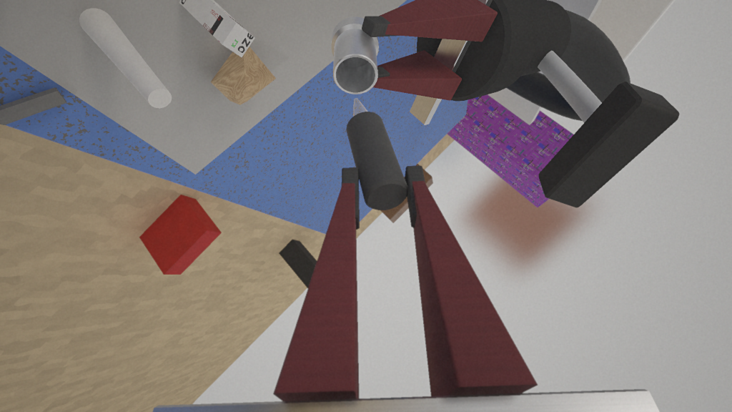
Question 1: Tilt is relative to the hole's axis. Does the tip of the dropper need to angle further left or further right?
Further right
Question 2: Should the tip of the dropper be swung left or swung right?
It should be swung right.
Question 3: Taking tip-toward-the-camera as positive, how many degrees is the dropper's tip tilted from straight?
-4 degrees
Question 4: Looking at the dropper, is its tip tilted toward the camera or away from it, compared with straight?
away
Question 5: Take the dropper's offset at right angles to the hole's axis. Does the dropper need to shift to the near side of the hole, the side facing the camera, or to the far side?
near
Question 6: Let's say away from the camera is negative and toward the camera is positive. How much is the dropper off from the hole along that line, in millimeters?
-11.4 mm
